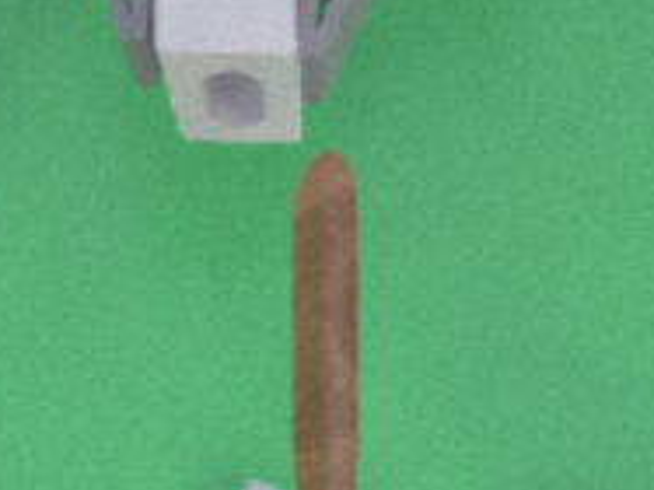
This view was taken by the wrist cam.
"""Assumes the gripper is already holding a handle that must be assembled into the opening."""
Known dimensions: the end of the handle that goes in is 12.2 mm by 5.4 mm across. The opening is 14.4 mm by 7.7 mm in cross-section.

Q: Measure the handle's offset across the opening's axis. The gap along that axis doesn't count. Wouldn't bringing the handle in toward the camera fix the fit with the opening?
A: No

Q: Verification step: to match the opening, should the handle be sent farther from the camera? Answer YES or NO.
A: YES

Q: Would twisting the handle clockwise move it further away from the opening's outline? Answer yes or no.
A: Yes
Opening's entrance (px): (234, 100)
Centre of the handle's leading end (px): (323, 162)
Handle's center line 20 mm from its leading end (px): (324, 319)
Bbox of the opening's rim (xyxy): [201, 71, 265, 126]
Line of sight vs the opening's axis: 63°
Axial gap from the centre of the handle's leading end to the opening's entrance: 9 mm
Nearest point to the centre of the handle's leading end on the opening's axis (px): (235, 170)
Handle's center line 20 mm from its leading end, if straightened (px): (324, 319)
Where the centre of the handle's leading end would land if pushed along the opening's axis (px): (323, 91)
